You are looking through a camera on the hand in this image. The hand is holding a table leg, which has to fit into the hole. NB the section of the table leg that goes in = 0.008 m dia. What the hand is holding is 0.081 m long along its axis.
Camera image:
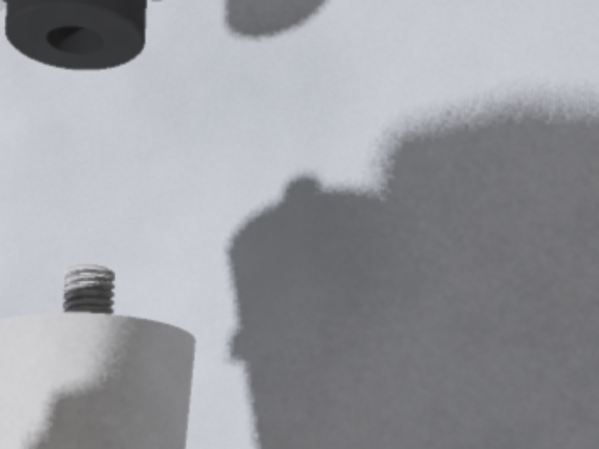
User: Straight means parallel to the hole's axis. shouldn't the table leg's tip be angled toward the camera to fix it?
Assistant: yes

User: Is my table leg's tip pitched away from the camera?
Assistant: Yes.

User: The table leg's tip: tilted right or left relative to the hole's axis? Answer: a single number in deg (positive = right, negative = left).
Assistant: -0.6

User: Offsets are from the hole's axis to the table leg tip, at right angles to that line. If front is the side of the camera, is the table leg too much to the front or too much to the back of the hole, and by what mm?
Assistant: Too much to the front, 1.0 mm.

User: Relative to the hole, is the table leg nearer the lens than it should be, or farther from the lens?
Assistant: Nearer

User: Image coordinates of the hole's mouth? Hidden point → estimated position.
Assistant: (75, 40)

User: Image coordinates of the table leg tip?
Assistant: (89, 271)

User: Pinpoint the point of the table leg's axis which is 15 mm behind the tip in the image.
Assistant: (86, 368)

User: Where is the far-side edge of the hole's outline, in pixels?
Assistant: (75, 53)

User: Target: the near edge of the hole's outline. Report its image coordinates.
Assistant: (75, 26)

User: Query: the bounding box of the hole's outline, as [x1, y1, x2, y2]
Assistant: [46, 26, 104, 53]

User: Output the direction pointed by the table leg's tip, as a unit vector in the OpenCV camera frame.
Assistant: [0.00, -0.96, 0.28]

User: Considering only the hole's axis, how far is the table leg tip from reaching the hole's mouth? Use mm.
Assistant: 38.8 mm

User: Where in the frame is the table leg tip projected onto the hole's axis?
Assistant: (61, 271)

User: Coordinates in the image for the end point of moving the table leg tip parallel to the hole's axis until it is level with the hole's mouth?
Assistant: (101, 39)

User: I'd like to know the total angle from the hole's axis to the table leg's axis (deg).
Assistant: 2.5°
